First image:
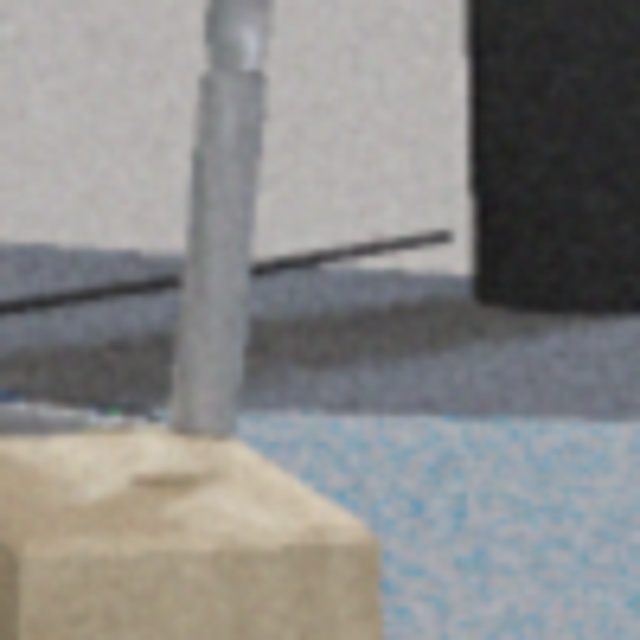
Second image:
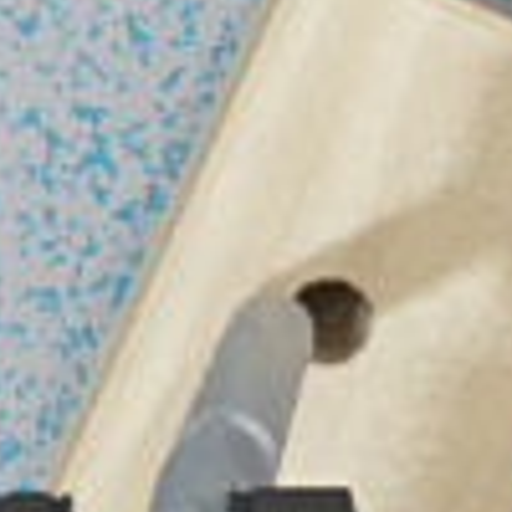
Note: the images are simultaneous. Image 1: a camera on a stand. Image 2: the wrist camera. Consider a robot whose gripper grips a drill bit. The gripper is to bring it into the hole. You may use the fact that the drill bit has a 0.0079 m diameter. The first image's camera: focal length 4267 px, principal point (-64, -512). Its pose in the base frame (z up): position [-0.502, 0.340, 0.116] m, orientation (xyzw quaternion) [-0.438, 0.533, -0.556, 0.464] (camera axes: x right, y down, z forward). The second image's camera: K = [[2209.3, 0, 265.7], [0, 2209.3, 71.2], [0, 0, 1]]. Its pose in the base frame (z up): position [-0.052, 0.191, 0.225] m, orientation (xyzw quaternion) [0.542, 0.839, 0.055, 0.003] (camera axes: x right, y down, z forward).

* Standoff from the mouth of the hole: 4 mm
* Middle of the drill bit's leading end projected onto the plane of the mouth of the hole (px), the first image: (202, 473)
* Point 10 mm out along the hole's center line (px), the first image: (163, 390)
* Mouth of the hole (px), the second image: (328, 323)

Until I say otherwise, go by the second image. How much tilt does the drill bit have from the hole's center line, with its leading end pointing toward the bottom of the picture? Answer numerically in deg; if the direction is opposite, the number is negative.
-0.7
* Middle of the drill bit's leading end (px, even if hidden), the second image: (270, 333)
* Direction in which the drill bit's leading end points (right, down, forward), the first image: [-0.10, 0.99, -0.14]
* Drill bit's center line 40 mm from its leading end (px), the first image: (232, 89)
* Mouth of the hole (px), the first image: (164, 478)
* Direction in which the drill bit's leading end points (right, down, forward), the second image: [0.08, -0.11, 0.99]

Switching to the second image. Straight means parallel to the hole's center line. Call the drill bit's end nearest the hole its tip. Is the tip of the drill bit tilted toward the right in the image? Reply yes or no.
yes

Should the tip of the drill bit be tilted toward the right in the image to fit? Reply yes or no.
no
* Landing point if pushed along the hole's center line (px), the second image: (268, 323)
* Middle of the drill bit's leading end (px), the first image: (202, 437)
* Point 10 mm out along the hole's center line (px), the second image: (338, 347)

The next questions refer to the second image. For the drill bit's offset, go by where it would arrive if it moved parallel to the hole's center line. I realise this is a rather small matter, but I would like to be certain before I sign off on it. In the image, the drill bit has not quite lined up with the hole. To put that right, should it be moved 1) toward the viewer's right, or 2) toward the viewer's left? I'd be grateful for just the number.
1

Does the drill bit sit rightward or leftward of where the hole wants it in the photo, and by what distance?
Leftward, 6 mm
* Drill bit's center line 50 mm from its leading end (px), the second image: (211, 499)

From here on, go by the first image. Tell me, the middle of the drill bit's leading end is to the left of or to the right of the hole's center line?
Right

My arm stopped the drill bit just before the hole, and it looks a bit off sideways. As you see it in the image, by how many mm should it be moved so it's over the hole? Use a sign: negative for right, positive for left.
+4 mm
